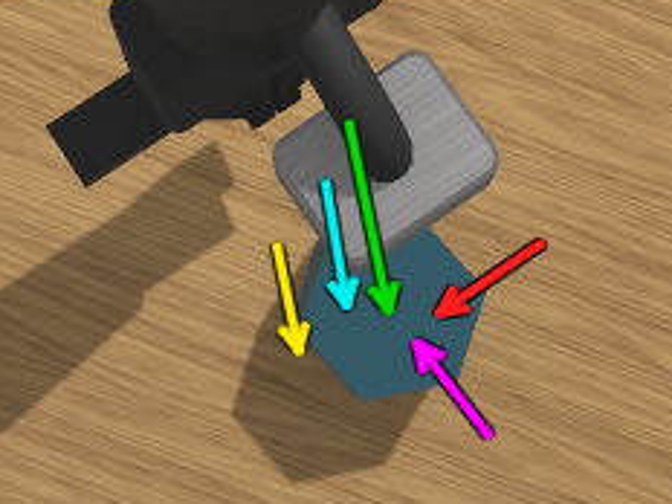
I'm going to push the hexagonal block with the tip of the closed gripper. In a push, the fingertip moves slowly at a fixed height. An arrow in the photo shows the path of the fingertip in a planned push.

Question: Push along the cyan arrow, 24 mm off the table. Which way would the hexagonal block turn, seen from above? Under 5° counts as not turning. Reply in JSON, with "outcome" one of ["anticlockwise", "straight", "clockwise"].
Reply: {"outcome": "anticlockwise"}
